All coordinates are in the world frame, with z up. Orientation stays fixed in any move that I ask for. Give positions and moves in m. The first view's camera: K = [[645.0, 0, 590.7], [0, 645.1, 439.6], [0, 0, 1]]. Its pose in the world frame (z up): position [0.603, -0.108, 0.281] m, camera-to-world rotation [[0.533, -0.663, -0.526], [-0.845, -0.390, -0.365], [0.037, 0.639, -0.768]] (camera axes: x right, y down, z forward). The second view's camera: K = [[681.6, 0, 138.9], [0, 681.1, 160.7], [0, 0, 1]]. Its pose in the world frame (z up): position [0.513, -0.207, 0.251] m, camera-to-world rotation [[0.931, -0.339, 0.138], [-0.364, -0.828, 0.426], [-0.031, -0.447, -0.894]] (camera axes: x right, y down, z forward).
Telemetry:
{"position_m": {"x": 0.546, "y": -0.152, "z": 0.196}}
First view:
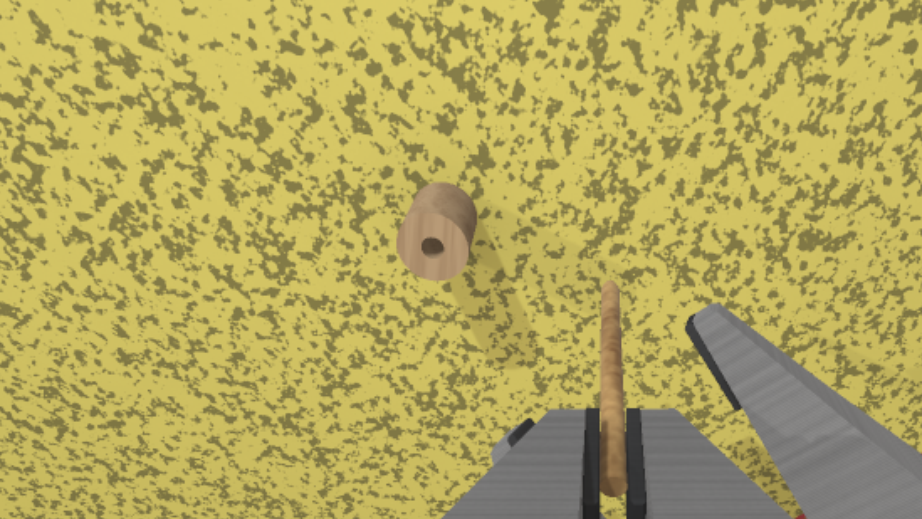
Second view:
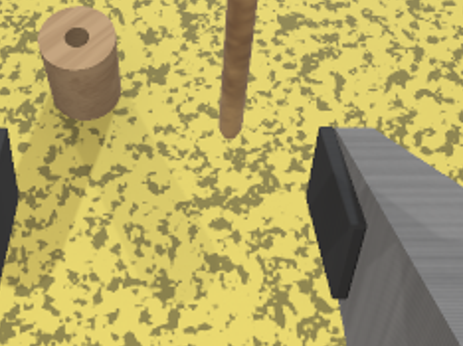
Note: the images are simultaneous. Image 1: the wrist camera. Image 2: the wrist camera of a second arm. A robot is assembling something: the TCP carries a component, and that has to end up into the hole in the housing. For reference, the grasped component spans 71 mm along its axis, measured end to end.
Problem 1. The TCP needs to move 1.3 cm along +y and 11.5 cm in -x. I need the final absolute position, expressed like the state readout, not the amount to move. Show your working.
Now at {"x": 0.546, "y": -0.152, "z": 0.196}
Move by {"x": -0.115, "y": 0.013, "z": 0.000}
x: 0.546 - 0.115 = 0.431
y: -0.152 + 0.013 = -0.139
z: 0.196 + 0.000 = 0.196
Final answer: {"x": 0.431, "y": -0.139, "z": 0.196}
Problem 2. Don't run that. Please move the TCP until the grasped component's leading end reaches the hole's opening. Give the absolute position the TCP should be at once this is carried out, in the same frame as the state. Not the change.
{"x": 0.528, "y": -0.112, "z": 0.186}
